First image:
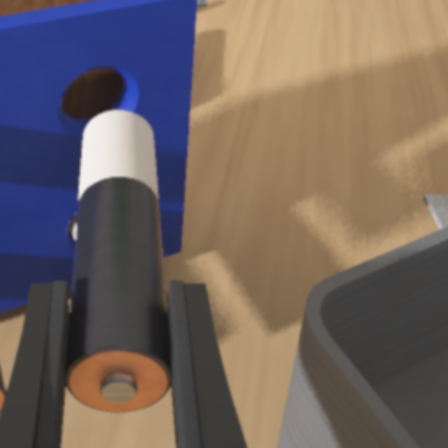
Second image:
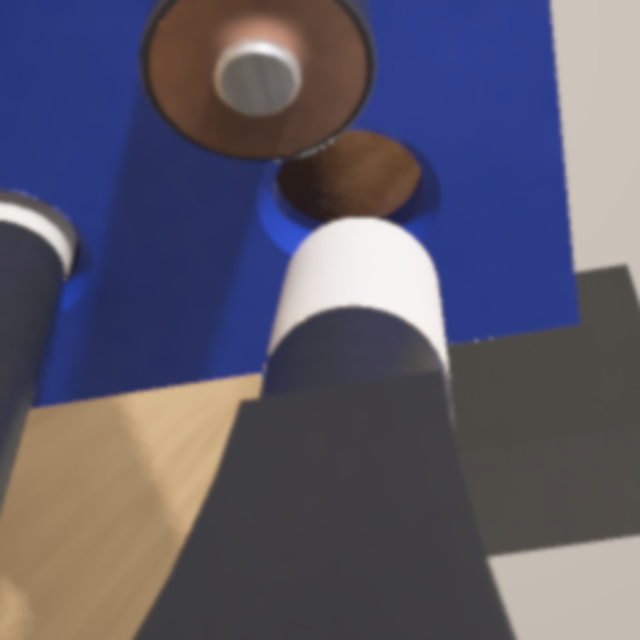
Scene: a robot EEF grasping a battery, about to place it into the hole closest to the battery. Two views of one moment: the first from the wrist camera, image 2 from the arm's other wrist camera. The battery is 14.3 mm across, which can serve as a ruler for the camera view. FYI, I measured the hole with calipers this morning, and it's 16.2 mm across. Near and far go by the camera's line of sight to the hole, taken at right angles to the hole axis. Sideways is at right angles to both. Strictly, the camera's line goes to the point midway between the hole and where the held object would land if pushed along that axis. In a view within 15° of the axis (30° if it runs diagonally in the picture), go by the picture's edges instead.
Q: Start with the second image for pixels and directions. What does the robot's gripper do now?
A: Tilt the battery's rear end 3 degrees to the right and 21 degrees away from the viewer, pivoting on its tip. Shift the battery 0.7 mm away from the viewer. Then guide it straight in.
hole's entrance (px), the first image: [98, 103]
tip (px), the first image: [118, 137]
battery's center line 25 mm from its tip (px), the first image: [118, 233]
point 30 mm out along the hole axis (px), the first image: [154, 192]
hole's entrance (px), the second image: [349, 201]
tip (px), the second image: [360, 289]
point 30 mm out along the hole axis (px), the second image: [363, 442]
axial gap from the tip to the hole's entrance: 13.7 mm
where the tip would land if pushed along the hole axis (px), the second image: [354, 195]
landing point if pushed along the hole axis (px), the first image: [96, 101]
